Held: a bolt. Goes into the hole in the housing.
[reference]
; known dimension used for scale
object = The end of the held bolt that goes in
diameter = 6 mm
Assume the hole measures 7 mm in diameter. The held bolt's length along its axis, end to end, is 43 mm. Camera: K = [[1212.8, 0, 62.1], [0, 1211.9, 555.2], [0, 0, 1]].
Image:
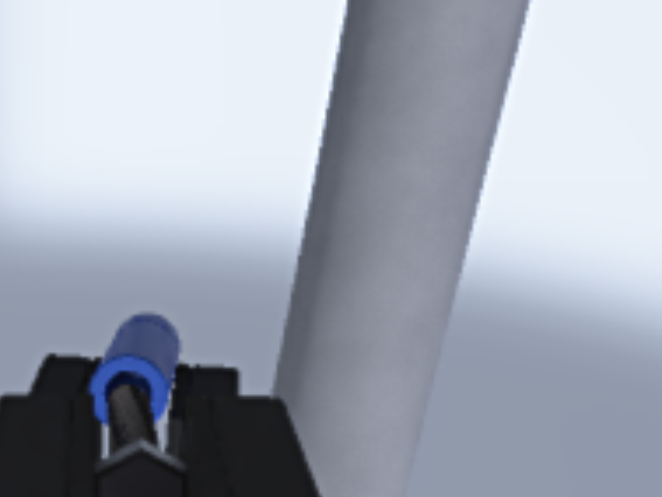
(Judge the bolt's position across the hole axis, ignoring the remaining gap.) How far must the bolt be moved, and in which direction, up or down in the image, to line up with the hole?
1.2 mm down
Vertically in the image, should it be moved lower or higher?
Lower
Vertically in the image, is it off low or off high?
High
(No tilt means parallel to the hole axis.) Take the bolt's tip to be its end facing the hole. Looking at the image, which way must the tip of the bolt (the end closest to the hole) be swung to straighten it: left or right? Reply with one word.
right
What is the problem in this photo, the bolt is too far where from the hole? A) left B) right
B
